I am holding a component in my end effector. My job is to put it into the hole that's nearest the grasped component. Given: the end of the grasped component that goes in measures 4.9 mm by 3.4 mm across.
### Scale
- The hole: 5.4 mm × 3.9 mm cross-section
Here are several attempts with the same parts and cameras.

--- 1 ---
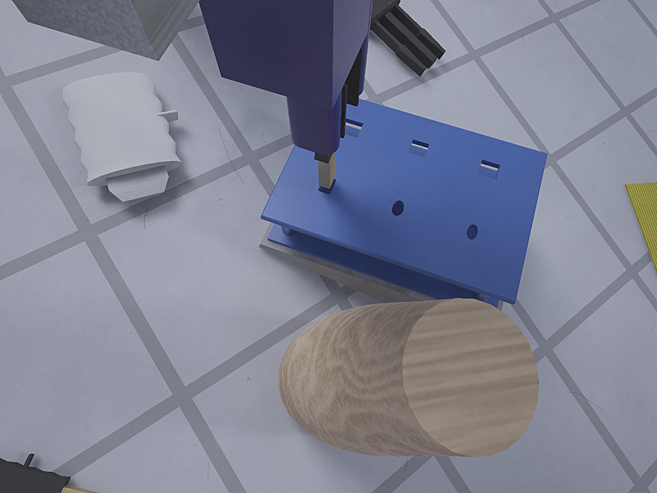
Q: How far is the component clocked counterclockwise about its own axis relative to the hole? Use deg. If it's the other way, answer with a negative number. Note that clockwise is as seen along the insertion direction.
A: 0
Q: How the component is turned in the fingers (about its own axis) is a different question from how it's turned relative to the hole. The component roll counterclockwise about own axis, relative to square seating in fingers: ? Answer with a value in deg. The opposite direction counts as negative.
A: 0
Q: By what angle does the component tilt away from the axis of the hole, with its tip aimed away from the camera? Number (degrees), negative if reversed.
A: 0
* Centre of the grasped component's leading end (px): (327, 180)
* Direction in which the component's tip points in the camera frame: [0.00, 0.38, 0.92]
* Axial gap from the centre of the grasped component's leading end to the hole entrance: 2.6 mm

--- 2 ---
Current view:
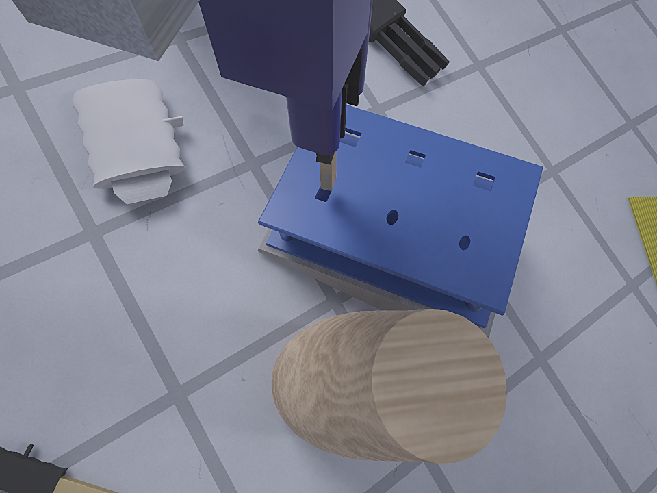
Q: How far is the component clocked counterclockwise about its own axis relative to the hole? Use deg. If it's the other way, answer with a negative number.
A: 7
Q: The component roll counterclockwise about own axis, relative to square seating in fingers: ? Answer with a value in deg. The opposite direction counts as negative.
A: 5
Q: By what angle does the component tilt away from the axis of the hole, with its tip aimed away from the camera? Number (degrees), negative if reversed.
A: -1
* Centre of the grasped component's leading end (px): (328, 183)
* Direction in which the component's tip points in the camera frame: [0.02, 0.41, 0.91]
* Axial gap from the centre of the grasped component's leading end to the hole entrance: 6.1 mm

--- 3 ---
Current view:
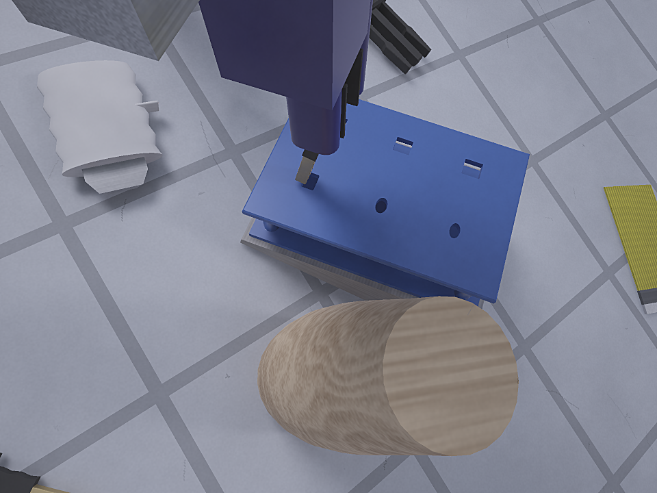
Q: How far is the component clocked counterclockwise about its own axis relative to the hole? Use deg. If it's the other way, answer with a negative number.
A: 0
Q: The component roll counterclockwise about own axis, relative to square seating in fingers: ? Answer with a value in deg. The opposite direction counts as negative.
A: 0
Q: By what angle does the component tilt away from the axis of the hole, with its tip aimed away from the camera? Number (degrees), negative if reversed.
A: 2
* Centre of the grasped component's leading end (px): (303, 175)
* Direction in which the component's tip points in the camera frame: [-0.23, 0.33, 0.91]
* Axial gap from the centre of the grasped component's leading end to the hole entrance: 1.6 mm

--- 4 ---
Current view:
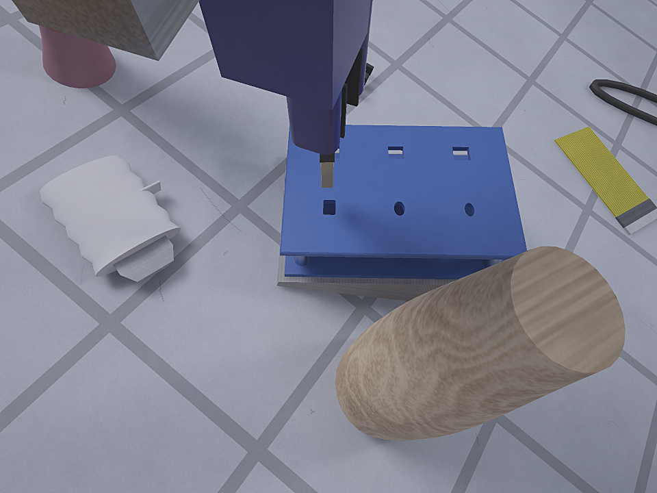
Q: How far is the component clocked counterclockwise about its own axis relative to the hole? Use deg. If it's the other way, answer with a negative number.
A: 2
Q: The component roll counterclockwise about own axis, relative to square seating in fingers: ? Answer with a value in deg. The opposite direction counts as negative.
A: 21
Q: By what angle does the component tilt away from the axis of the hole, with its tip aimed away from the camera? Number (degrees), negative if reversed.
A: 4
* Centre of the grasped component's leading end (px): (327, 180)
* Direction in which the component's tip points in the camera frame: [0.00, 0.38, 0.92]
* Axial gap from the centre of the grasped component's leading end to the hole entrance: 12.1 mm
